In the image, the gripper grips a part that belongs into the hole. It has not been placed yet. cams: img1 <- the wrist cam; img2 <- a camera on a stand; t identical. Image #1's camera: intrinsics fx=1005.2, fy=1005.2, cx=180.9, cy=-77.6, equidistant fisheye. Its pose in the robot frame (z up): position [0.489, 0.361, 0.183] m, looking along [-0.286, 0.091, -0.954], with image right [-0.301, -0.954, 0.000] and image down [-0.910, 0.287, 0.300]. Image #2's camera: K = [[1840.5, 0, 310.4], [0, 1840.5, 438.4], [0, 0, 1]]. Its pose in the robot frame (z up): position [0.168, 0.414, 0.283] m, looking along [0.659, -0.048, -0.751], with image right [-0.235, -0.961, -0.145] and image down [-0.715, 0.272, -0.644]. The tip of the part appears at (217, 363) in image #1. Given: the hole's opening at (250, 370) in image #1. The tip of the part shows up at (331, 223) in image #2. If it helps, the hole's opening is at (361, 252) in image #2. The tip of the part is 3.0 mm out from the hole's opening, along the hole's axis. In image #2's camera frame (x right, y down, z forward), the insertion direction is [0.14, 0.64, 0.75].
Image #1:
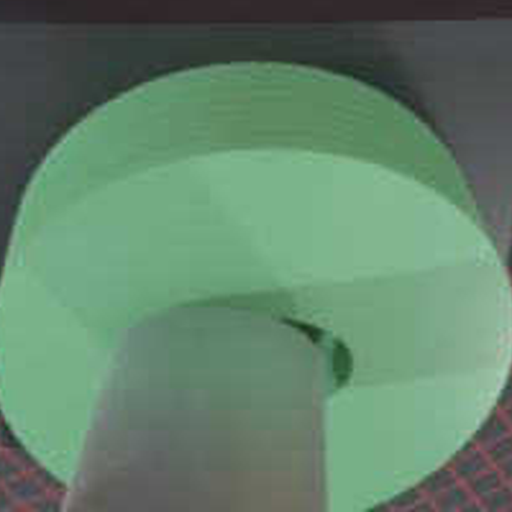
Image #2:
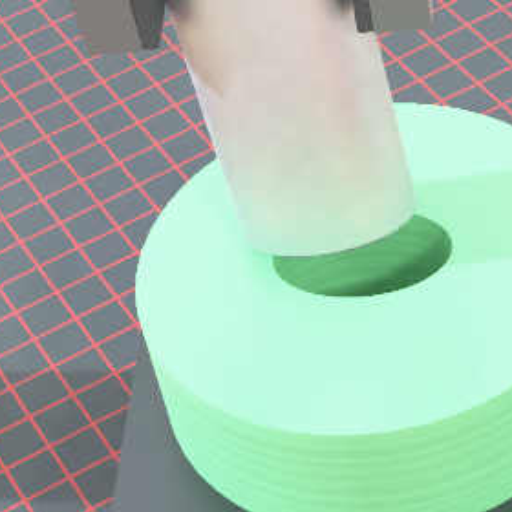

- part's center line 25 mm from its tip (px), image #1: (201, 477)
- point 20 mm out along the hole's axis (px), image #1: (259, 471)
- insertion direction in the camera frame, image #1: [0.00, -0.30, 0.95]
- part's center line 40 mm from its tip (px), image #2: (269, 10)
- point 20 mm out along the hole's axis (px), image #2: (345, 160)
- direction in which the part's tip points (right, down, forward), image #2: [0.24, 0.73, 0.64]
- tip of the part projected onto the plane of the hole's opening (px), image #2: (333, 236)
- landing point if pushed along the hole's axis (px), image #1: (216, 349)
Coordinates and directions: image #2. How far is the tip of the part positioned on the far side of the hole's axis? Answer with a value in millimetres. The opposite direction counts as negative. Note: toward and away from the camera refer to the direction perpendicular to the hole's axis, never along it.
5.1
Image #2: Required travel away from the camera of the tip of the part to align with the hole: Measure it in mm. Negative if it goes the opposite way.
-5.1
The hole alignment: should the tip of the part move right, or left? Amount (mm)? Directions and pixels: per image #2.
right, 4.1 mm
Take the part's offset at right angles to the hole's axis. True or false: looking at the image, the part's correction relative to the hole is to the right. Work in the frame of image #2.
True
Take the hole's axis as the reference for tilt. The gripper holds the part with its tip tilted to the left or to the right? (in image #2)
The tip is tilted to the right.
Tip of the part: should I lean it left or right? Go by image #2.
Left.
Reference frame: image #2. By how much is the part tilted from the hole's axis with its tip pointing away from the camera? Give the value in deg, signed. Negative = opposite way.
-9
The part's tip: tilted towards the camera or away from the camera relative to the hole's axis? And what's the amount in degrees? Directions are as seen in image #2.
towards, 9°
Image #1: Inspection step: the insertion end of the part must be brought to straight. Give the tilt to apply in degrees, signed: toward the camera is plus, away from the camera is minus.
8°
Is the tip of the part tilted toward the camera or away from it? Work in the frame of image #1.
away
